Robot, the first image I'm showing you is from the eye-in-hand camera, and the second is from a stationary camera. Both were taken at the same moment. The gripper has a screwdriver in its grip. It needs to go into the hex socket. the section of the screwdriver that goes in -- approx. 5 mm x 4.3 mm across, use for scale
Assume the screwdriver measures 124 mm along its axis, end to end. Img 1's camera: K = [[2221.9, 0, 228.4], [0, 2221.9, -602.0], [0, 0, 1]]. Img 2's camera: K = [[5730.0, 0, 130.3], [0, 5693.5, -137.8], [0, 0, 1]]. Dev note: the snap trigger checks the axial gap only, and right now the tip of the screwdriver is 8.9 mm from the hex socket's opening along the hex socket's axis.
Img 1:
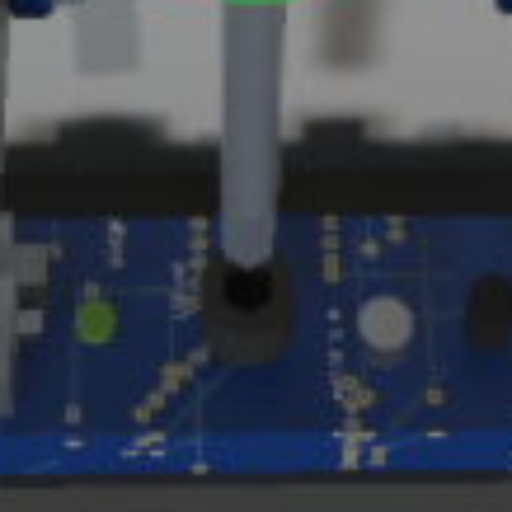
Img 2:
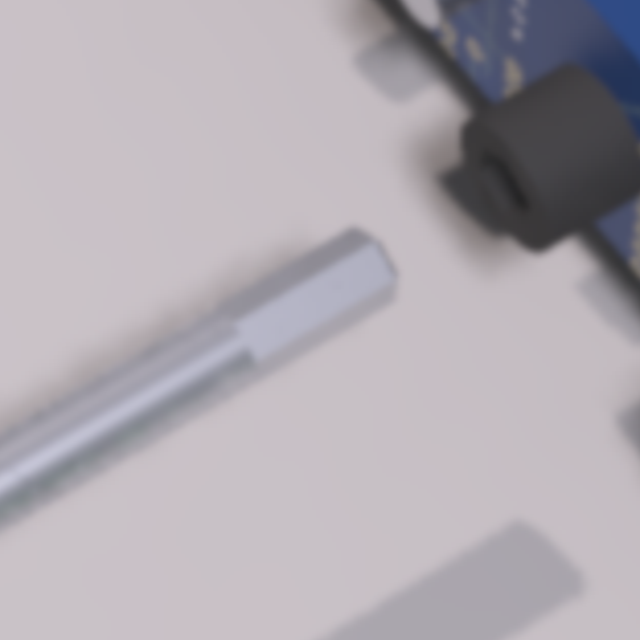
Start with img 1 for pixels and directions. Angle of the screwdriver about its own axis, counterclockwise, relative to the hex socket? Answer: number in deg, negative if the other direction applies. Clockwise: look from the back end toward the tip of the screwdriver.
0.0
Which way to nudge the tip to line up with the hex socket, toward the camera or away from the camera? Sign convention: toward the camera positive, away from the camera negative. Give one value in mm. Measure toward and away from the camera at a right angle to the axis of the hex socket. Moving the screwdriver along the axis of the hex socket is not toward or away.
0.0
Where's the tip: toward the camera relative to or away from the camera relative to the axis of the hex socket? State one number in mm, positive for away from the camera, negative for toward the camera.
0.0
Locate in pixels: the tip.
(248, 243)
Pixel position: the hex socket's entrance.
(247, 286)
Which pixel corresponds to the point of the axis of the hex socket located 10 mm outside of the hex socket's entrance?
(248, 237)
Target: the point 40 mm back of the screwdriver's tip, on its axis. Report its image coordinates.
(253, 11)
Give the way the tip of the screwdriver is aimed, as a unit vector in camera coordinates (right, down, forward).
[0.00, 0.71, 0.70]
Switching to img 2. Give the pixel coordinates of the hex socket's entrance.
(504, 187)
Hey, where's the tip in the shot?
(378, 261)
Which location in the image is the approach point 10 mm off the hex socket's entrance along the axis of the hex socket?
(361, 270)
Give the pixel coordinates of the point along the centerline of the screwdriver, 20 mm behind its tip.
(85, 432)
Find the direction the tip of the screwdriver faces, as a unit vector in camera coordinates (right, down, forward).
[0.83, -0.46, 0.32]
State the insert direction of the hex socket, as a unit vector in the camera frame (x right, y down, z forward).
[0.83, -0.46, 0.32]
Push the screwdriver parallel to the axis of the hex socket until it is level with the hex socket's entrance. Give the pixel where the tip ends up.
(504, 187)
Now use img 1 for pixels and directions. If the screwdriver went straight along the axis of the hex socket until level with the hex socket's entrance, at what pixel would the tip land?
(247, 286)
